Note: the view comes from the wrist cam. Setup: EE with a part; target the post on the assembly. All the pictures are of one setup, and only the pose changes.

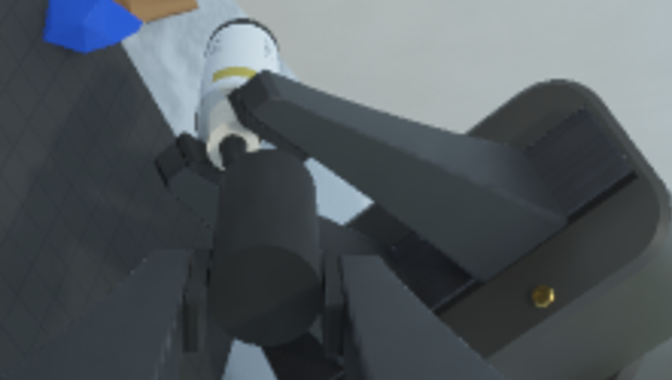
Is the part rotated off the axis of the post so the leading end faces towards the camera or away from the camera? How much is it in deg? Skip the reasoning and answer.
0 deg
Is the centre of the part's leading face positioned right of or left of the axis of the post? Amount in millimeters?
Right, 6.1 mm
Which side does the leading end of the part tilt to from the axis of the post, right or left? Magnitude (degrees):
0 deg
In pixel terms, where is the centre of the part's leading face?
(267, 193)
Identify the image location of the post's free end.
(231, 165)
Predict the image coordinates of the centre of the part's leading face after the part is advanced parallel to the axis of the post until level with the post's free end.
(268, 164)

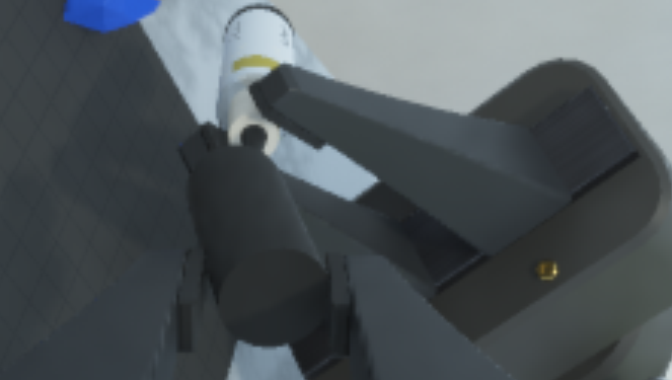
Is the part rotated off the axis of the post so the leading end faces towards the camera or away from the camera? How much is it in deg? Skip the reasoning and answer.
Away, 1 deg
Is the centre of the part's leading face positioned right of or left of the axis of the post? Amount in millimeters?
Left, 2.7 mm
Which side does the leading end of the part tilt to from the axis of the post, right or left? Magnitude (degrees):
Left, 11 deg
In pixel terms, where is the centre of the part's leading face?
(233, 189)
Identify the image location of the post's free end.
(252, 154)
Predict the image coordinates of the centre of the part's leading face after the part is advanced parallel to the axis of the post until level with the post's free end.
(238, 132)

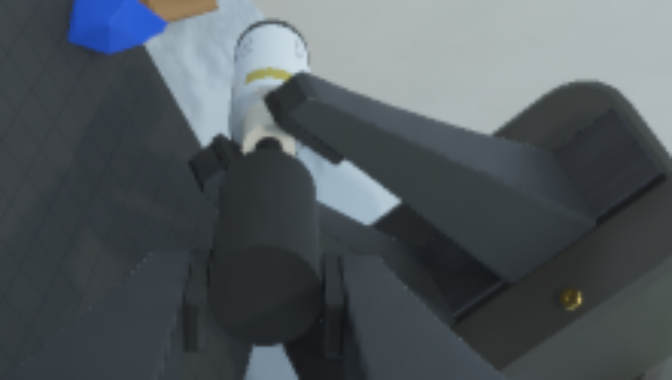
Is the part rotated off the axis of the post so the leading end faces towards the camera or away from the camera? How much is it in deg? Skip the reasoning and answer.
0 deg
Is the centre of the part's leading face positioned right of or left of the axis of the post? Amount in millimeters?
0.0 mm
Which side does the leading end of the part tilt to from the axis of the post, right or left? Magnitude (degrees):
0 deg
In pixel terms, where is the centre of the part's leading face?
(267, 193)
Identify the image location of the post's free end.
(268, 167)
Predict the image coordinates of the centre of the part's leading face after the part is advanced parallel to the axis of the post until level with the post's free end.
(268, 167)

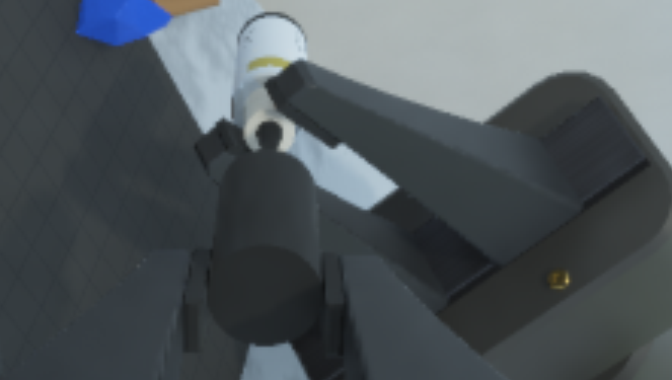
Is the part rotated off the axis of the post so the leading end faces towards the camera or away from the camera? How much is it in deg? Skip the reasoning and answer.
0 deg
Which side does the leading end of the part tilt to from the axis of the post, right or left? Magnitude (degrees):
0 deg
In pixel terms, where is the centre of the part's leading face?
(267, 193)
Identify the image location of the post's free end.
(269, 149)
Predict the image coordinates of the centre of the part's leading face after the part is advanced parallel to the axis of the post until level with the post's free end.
(269, 140)

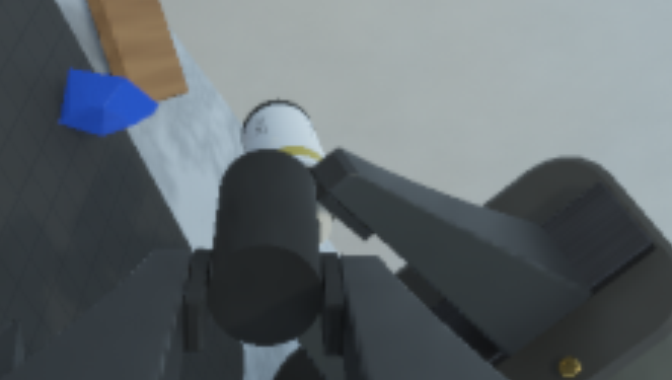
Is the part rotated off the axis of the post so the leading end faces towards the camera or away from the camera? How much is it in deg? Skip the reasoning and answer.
Towards, 3 deg
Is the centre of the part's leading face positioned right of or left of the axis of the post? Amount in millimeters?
Left, 4.5 mm
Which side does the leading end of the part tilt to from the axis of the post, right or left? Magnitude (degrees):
Right, 6 deg
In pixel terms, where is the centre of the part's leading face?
(267, 193)
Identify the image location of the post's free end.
(311, 242)
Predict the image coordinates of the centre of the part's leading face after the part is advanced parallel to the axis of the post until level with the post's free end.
(264, 182)
